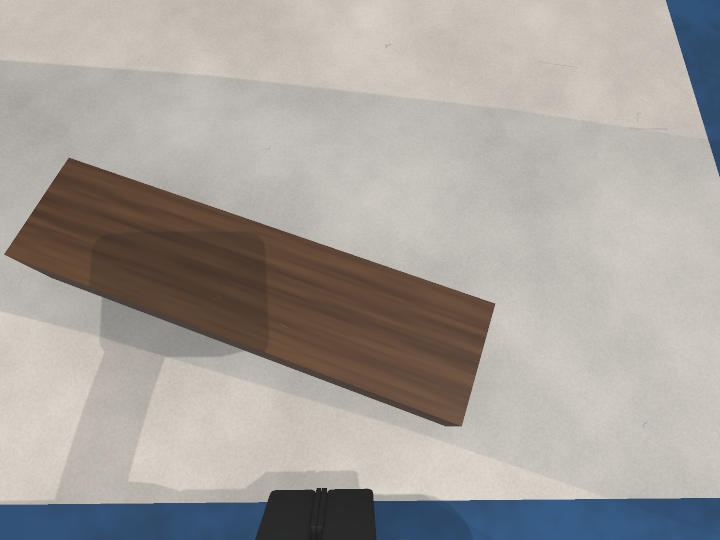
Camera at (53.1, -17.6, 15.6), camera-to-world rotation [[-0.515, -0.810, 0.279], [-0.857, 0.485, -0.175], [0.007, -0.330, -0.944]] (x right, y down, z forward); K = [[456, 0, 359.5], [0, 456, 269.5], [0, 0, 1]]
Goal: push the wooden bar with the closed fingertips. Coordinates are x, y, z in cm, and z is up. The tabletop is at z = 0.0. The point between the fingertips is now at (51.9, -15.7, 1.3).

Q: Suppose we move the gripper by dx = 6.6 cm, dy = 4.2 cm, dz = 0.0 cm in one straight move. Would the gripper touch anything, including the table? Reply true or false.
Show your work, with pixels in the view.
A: Path of the gripper's tip: (322, 503) to (94, 377)
Height above the table: 1.3 cm to 1.3 cm
Nothing is in the way.
Answer: false
